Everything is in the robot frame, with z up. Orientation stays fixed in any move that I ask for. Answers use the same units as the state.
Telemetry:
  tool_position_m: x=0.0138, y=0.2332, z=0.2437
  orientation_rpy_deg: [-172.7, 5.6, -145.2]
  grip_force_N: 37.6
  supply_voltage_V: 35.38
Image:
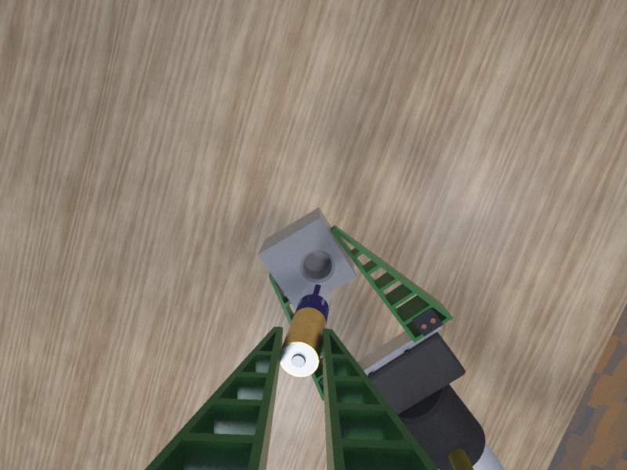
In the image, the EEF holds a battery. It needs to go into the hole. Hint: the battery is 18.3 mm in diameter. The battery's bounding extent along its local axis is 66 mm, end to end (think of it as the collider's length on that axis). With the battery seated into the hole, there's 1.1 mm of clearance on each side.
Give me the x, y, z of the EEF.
x=0.0138, y=0.2332, z=0.2437
